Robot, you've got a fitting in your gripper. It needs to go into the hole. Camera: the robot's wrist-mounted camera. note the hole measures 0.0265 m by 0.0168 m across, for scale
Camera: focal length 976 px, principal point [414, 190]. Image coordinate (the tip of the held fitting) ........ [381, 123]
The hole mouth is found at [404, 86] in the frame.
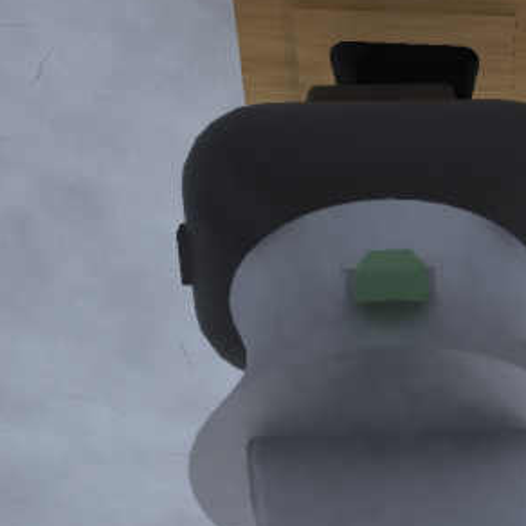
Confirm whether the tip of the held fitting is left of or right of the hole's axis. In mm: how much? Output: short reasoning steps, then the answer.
Leading end at [381, 123], hole at [404, 86]
Gap along the axis ≈ 14.5 mm
Pushed straight in, it lands at [392, 81]
Its miss has a component of 12.9 px left
Scale that way ≈ 5.61 px/mm
Offset = 12.9 / 5.61 = 2.3 mm
=> 2.3 mm left
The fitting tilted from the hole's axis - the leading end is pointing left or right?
left
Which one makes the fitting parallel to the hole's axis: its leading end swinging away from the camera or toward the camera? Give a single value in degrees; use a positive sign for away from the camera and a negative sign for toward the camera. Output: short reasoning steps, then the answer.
Leading end at [381, 123]
50 mm back along its center line: [387, 270]
If it were straight, that would be at [326, 328]
The difference has a component of 63.2 px toward the camera
At about 6.11 px/mm, that's 63.2 / 6.11 = 10.3 mm
Its tail end leans asin(10.3 / 50) = 12° that way, so its leading end points away from the camera
=> -12
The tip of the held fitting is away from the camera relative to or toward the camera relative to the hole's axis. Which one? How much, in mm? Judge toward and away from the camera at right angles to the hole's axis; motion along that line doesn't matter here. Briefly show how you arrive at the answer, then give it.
Leading end at [381, 123], hole at [404, 86]
Gap along the axis ≈ 14.5 mm
Pushed straight in, it lands at [392, 81]
Its miss has a component of 1.5 px toward the camera
Scale that way ≈ 4.91 px/mm
Offset = 1.5 / 4.91 = 0.3 mm
=> 0.3 mm toward
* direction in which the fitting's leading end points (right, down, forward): [-0.05, -0.42, 0.91]
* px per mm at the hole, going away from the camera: 4.9
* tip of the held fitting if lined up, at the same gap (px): [394, 127]
